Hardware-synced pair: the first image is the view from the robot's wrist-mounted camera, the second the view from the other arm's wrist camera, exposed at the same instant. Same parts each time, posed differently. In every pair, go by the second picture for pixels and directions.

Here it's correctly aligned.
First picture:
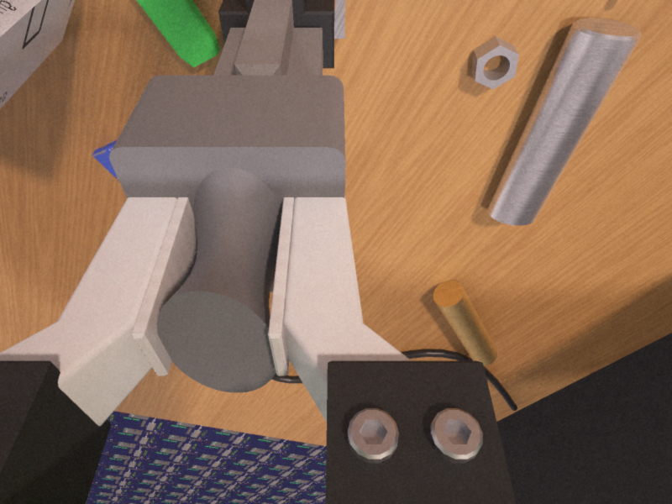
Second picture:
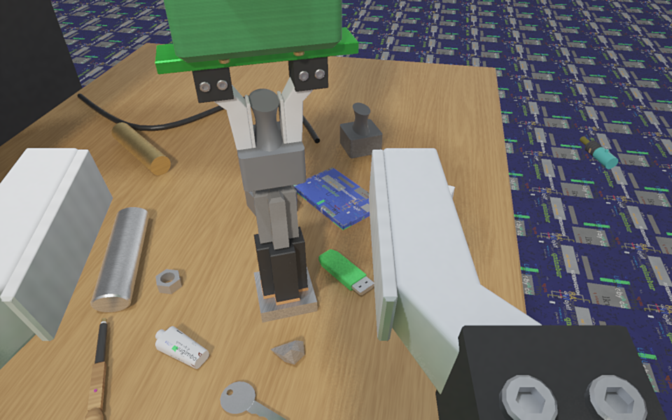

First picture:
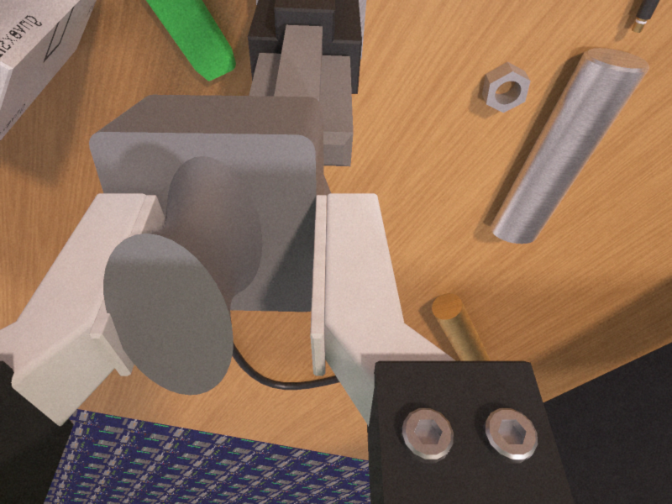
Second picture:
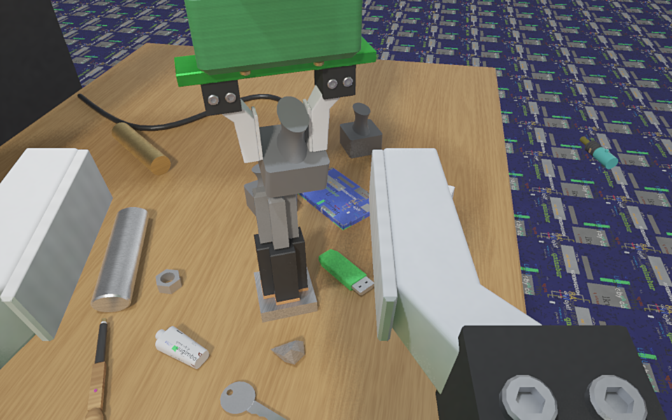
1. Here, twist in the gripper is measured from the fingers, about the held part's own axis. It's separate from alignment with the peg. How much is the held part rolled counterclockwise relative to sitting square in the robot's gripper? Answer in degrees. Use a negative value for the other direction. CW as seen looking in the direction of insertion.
-0.2

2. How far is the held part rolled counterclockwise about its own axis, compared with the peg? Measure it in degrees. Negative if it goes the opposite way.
2.2

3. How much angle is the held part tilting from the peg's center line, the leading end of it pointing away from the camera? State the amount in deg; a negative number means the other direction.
14.4

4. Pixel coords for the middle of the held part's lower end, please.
[290, 171]

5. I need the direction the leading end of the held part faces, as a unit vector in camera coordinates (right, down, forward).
[-0.10, 0.60, 0.79]
